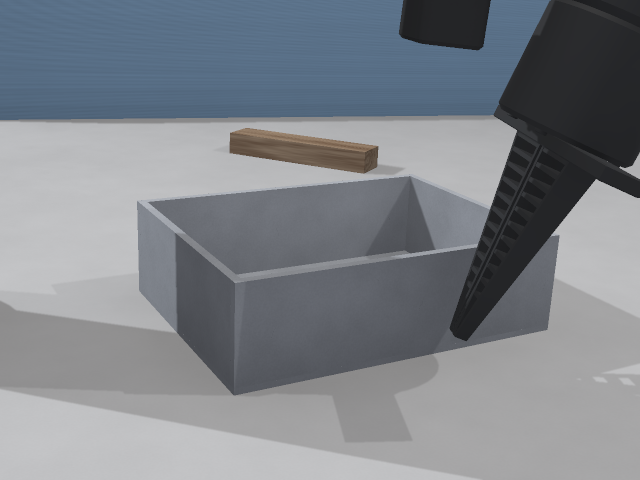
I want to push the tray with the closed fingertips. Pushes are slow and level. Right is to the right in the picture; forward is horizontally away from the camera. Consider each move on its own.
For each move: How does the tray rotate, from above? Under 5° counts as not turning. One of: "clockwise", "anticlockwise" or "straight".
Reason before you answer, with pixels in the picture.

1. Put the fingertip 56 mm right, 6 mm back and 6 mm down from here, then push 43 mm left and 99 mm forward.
Center of mass: (338, 278)
Path: (590, 357) to (455, 272)
Looking along the push, its line passes 70 mm right of the center of mass.
Pushing on the right turns it counterclockwise.
Answer: anticlockwise

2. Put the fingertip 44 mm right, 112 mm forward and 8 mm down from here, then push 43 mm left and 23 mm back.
Center of mass: (338, 278)
Path: (506, 266) to (433, 278)
The line of the push goes through the center of mass.
That leaves almost no lever to turn it.
Answer: straight
